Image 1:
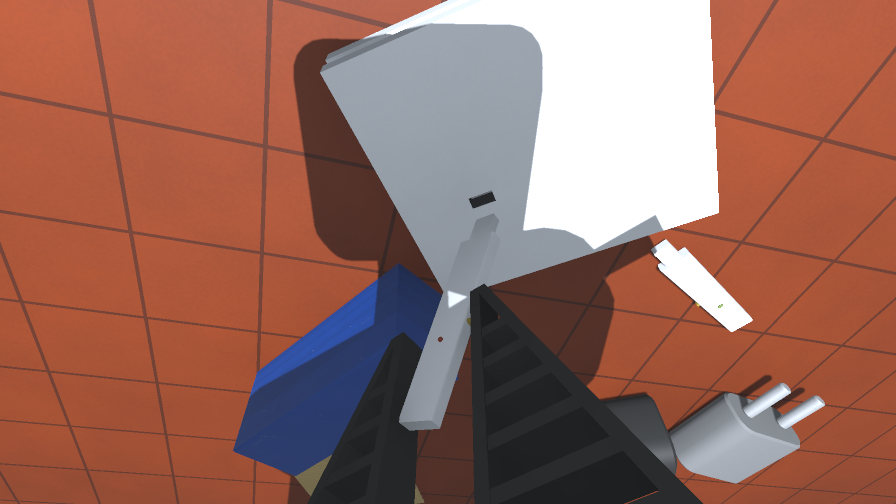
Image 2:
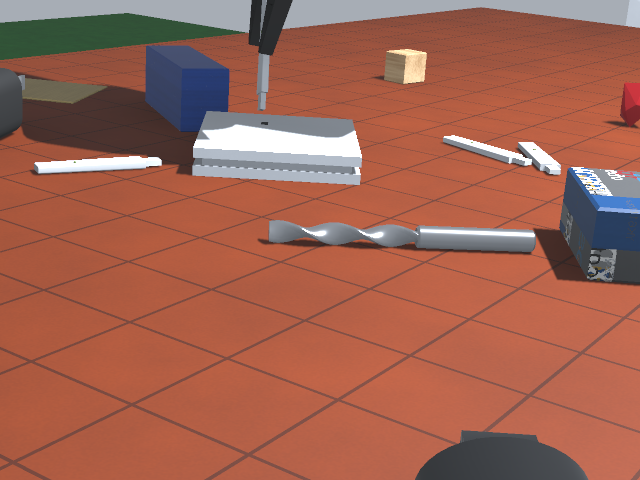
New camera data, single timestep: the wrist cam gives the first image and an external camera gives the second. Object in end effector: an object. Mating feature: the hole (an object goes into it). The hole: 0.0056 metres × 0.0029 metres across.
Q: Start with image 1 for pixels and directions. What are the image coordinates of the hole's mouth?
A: [482, 199]
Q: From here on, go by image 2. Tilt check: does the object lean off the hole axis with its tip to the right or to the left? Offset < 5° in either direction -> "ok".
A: ok
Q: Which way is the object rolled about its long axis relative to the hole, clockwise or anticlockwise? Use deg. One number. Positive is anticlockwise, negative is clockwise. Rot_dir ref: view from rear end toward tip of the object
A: 15
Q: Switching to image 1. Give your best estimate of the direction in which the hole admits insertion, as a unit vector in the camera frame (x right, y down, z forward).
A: [-0.05, -0.63, 0.78]
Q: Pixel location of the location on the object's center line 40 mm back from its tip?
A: [435, 373]
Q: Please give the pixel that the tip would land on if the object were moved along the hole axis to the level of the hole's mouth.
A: [484, 205]
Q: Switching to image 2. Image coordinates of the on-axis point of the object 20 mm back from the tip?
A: [263, 64]
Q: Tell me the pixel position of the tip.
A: [261, 110]
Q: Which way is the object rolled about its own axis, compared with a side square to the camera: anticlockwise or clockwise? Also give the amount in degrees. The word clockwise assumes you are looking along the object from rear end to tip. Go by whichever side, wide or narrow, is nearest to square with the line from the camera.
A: Hard to tell from this view: probably between 12° clockwise and 30° anticlockwise. I'd look again from closer, or from another side.
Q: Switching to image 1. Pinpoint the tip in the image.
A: [487, 219]
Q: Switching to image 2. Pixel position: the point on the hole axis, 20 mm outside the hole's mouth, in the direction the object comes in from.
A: [266, 78]
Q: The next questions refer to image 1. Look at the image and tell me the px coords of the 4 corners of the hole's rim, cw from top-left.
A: [468, 198], [491, 190], [495, 200], [473, 208]
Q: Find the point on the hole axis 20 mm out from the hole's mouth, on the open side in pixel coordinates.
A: [492, 254]
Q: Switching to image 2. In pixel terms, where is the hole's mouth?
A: [264, 123]
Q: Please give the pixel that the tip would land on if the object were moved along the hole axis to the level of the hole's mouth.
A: [260, 123]
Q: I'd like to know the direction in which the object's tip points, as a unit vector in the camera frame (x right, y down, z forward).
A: [-0.05, 1.00, -0.04]
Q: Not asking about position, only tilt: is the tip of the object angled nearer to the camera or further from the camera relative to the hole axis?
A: nearer
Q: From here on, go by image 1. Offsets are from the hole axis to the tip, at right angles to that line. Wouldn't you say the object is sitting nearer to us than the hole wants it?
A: No
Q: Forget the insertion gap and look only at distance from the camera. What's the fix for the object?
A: Move it toward the camera.
